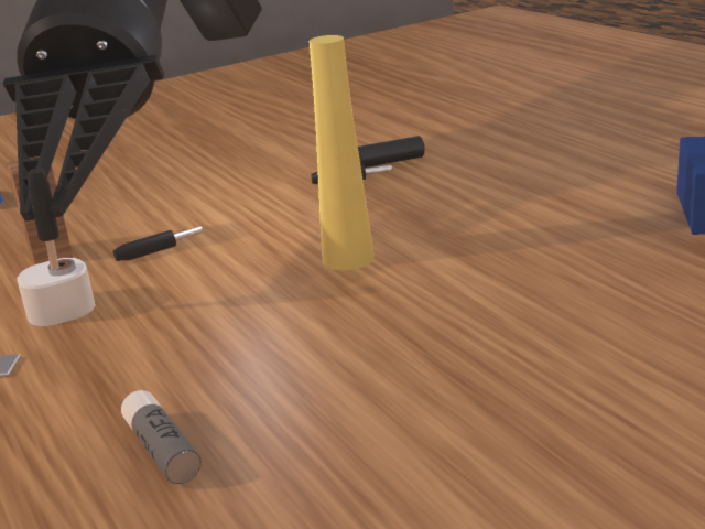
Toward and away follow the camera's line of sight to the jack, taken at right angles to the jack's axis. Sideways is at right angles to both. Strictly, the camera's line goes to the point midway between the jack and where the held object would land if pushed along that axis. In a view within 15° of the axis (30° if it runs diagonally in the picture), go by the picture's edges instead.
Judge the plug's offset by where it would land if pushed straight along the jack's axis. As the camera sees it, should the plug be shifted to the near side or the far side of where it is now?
the far side

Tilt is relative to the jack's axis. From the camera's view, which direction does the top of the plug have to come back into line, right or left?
Left

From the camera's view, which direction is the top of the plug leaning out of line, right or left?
Right

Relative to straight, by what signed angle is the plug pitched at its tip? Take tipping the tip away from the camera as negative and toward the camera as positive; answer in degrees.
-4°

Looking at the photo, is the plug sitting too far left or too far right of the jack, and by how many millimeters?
Too far left, 3 mm

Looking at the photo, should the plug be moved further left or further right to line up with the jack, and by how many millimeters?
Further right, 3 mm
